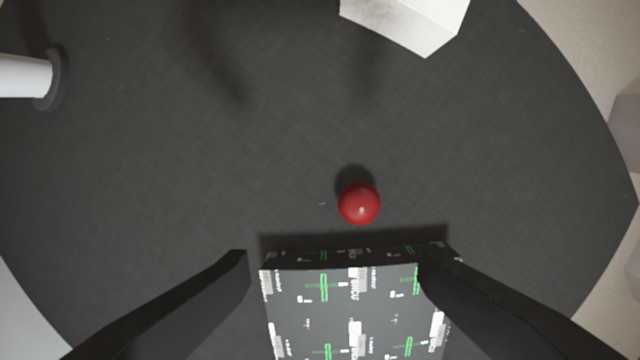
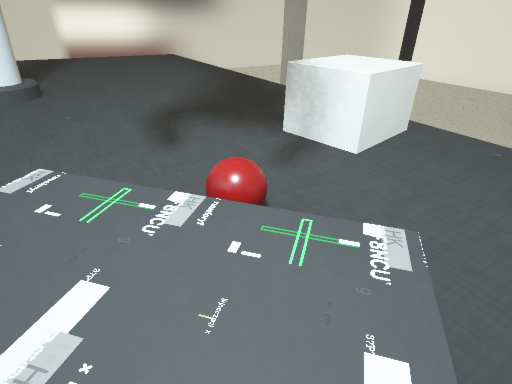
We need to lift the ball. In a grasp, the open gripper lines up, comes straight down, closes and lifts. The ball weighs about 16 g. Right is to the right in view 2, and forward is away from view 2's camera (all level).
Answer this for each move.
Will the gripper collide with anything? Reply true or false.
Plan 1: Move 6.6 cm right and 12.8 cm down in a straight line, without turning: true
